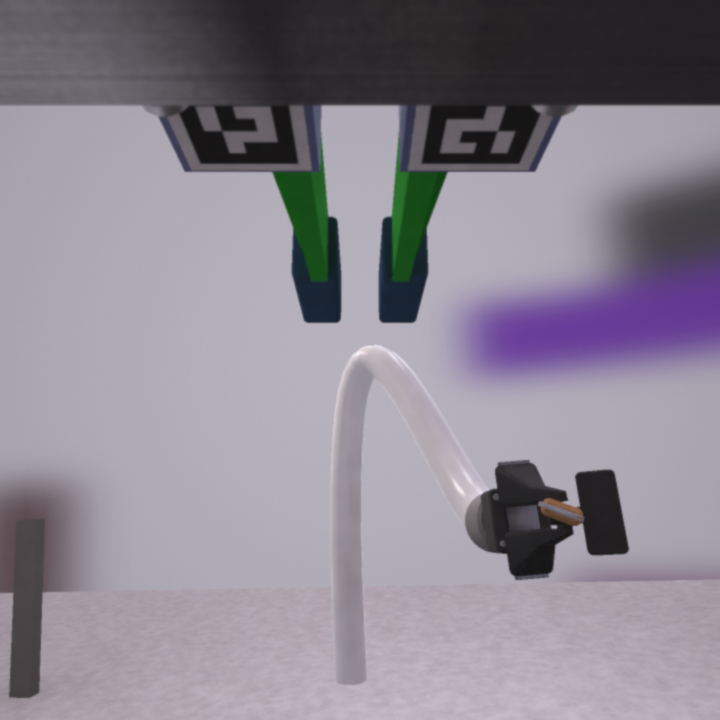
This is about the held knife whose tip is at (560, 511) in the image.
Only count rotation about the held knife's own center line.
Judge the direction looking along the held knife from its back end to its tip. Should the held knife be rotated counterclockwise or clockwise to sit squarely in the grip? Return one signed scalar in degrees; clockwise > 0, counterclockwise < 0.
26
